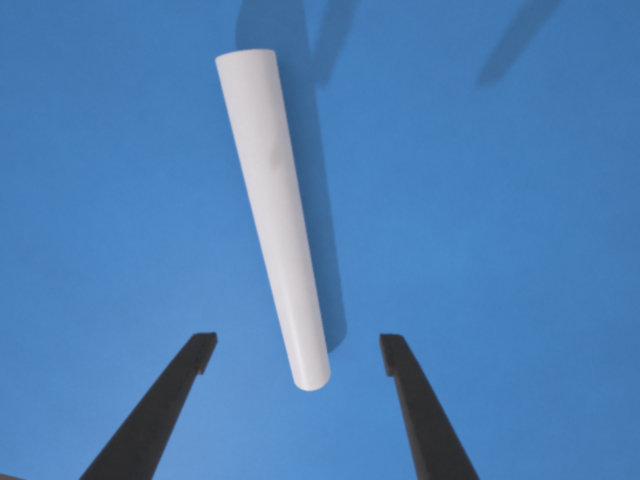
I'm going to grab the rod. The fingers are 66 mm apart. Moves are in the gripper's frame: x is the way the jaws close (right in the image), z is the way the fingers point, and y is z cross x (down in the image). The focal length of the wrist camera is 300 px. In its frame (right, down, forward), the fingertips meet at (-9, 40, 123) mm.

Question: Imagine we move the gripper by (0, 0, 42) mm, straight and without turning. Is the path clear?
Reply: Yes.

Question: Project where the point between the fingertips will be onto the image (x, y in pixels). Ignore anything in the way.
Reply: (304, 281)

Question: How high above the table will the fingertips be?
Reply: 25 mm
